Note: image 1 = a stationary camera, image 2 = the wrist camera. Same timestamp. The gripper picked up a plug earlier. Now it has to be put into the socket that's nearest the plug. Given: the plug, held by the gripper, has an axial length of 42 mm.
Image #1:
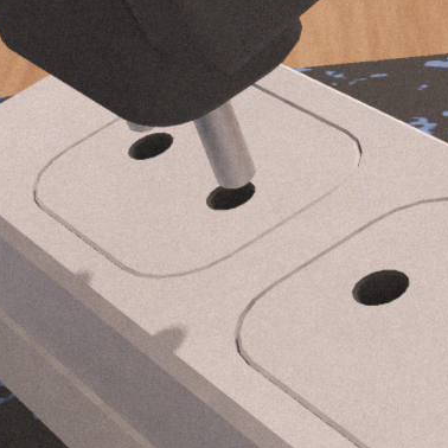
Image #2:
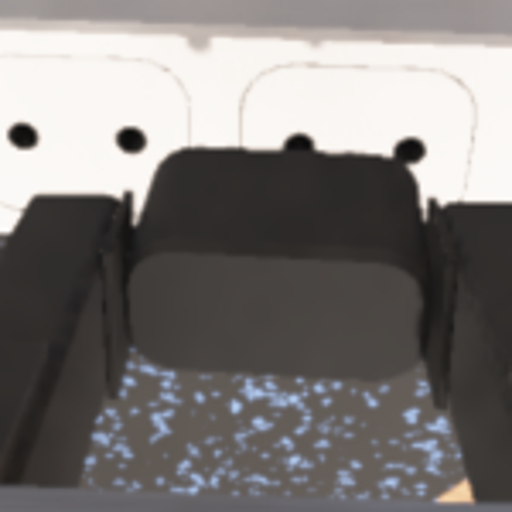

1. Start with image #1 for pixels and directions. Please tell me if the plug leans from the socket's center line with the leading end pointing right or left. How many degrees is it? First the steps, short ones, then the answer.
Leading end at (190, 150)
10 mm back along its center line: (162, 78)
If it were straight, that would be at (163, 75)
The difference has a component of 1.9 px left
At about 9.18 px/mm, that's 1.9 / 9.18 = 0.2 mm
Its tail end leans asin(0.2 / 10) = 1° that way, so its leading end points right
Final answer: 1 degree right

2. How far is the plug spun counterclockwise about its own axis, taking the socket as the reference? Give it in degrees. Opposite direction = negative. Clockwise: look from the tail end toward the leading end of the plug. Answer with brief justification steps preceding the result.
Across its leading end, its midline runs from (176, 160) to (205, 140)
Matched to the socket, that would run from (175, 160) to (205, 140)
So it's rolled about 1° counterclockwise
Final answer: +1

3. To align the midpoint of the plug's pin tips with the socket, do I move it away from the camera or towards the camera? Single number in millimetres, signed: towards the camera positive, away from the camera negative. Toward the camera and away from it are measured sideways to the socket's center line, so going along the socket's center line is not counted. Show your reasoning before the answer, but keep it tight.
Image #1: leading end at (190, 150), socket at (189, 169)
Image #2: leading end at (289, 157), socket at (354, 149)
Let g be the gap along the axis, d the offset away from image #1's camera, and s the offset to the right in image #1
s ≈ 1.0 mm
In image #1 it looks 2.0 mm out along the axis: 0.86 g + 0.5 d = 2.0
In image #2 it looks -10.6 mm across the axis (right is positive): 0.87 d - 0.5 s = -10.6
Solving: g = 9.1 mm, d = -11.6 mm
Final answer: -11.6

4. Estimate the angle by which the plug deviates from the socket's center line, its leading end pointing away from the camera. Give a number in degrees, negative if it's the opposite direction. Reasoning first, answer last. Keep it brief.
If it were straight, the plug would be seen about 60° from end-on
It's seen about 57° from end-on
Its tail end leans 60 - 57 = 3° towards the camera, so its leading end points away from the camera
Final answer: +3
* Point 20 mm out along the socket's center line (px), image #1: (136, 29)
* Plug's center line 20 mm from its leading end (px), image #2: (282, 224)
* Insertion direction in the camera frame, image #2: [0.06, -0.50, 0.87]
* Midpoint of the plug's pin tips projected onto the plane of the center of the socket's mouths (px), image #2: (289, 129)
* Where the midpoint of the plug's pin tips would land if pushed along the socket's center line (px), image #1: (214, 214)

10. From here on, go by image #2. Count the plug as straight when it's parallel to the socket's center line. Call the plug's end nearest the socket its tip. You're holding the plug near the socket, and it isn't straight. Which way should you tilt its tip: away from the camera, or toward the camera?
toward

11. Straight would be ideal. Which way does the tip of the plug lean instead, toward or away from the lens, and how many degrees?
Away from the lens, 2°

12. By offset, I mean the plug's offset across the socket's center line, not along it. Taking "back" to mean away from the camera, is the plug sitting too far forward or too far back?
too far forward

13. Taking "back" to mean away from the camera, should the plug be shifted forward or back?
back
